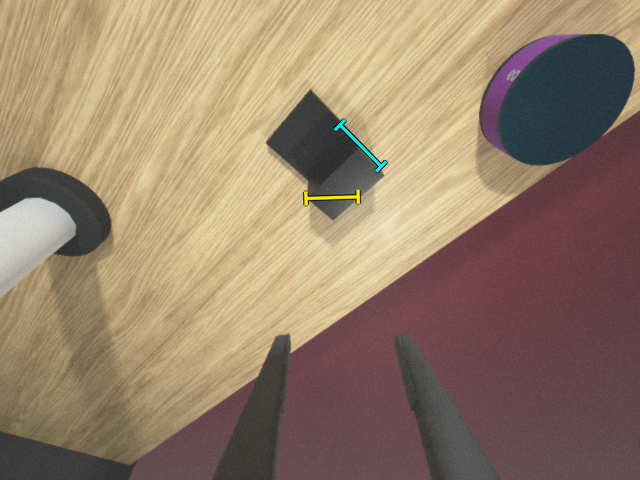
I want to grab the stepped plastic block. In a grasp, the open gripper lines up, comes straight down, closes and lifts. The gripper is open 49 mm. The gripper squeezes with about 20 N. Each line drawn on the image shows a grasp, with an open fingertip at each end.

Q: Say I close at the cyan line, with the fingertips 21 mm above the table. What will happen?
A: It's held firmly, and lifts cleanly.

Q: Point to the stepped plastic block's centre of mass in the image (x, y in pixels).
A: [334, 166]
